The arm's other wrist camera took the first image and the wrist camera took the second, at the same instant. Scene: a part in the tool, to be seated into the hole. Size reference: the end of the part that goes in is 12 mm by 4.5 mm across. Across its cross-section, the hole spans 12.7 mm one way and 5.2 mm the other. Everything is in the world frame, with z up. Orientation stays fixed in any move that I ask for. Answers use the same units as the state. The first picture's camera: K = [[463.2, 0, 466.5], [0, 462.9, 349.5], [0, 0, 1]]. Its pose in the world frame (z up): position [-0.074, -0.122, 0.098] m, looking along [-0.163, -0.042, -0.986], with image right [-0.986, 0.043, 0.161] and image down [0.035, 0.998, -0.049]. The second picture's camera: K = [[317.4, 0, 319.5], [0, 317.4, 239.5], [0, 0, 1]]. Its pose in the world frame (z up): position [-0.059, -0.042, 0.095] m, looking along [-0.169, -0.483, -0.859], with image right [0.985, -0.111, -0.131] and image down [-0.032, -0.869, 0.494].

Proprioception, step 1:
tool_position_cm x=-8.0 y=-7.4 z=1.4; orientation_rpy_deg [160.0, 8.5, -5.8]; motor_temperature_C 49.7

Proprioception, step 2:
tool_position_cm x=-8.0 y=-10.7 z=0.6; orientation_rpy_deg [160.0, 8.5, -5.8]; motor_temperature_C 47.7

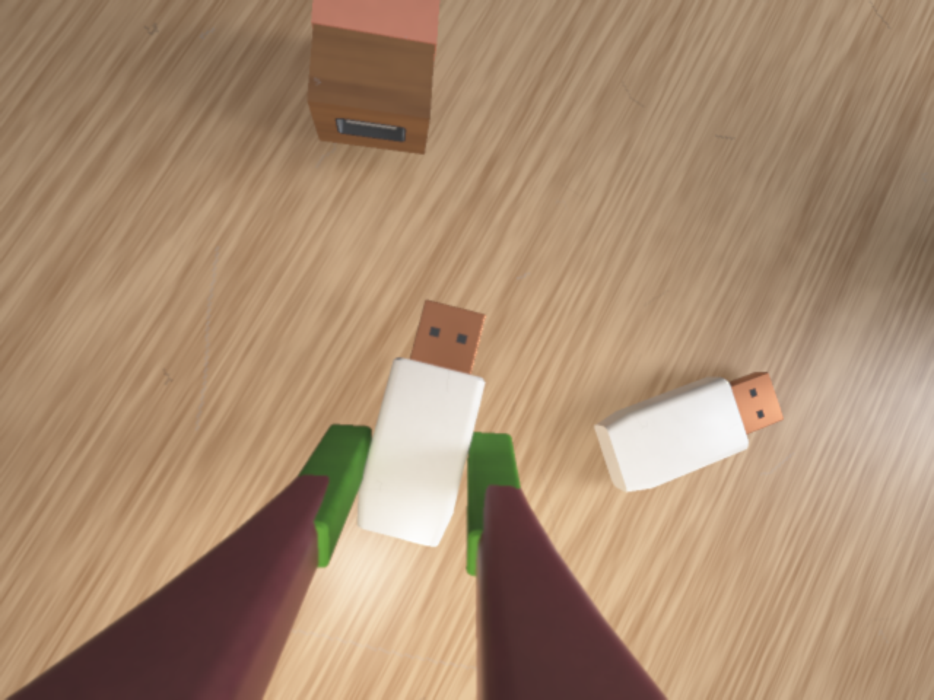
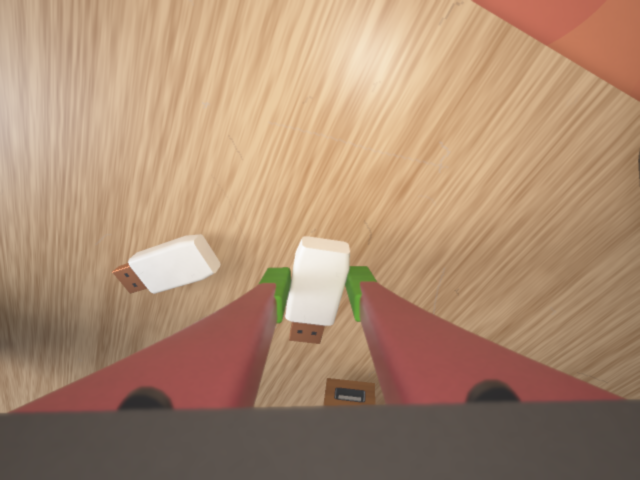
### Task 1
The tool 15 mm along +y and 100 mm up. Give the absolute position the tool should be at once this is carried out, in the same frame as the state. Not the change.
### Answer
x=-8.0 y=-9.2 z=10.6
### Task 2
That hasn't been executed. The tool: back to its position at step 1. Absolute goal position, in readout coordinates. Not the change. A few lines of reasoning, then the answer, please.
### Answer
Now at x=-8.0 y=-10.7 z=0.6
Move by x=0.0 y=3.3 z=0.8
x: -8.0 + 0.0 = -8.0
y: -10.7 + 3.3 = -7.4
z: 0.6 + 0.8 = 1.4
Final answer: x=-8.0 y=-7.4 z=1.4
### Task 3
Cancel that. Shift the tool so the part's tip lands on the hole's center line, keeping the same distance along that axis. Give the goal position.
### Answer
x=-6.2 y=-10.9 z=0.4
